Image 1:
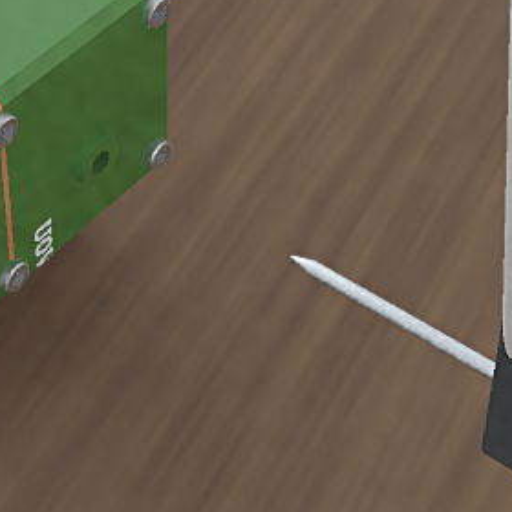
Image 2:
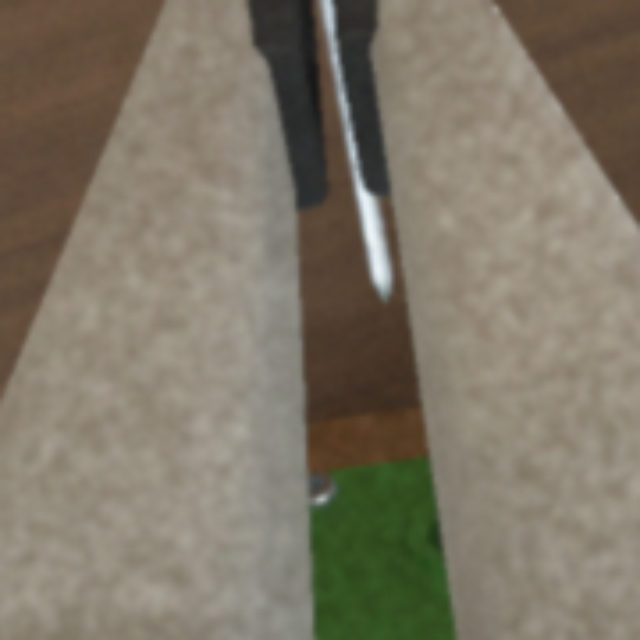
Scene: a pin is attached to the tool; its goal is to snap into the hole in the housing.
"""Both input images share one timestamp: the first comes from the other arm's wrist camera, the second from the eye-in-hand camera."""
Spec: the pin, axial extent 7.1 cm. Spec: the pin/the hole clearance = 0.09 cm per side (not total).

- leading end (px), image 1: [292, 256]
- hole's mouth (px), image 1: [100, 162]
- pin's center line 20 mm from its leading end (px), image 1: [401, 319]
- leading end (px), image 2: [386, 300]
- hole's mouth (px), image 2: [443, 534]
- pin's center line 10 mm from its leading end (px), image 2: [372, 226]
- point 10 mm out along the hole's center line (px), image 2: [432, 472]
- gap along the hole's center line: 37 mm
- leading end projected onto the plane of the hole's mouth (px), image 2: [431, 545]
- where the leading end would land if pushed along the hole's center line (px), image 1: [107, 151]

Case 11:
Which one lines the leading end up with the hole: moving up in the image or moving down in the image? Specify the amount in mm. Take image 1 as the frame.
2 mm down

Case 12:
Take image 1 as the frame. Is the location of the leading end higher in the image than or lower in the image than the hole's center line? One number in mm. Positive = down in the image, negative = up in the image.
-2
